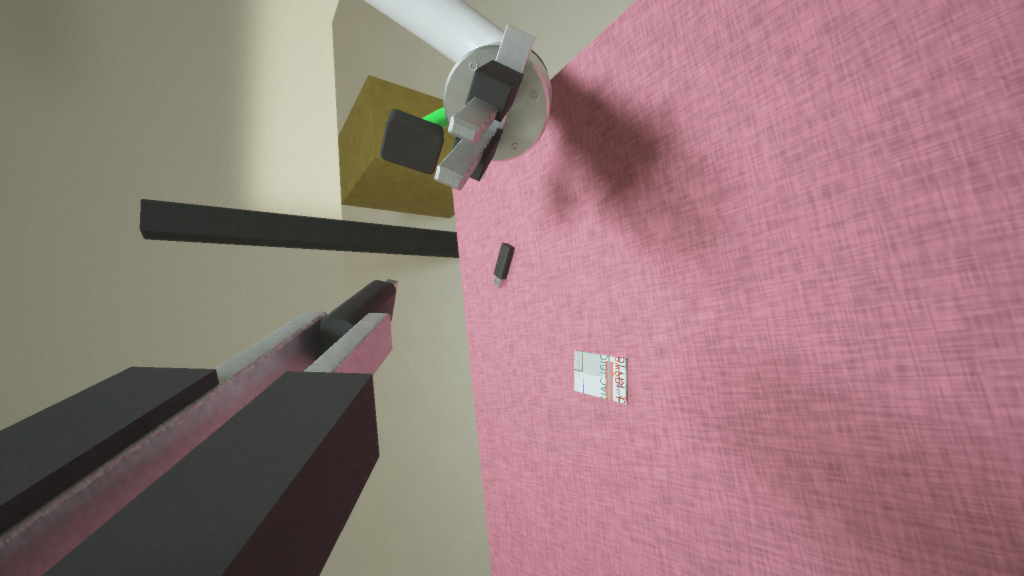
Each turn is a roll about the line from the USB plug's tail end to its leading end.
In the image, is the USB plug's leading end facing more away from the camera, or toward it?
Away
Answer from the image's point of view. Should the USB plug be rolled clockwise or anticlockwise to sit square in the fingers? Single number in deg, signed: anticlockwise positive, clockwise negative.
11.8
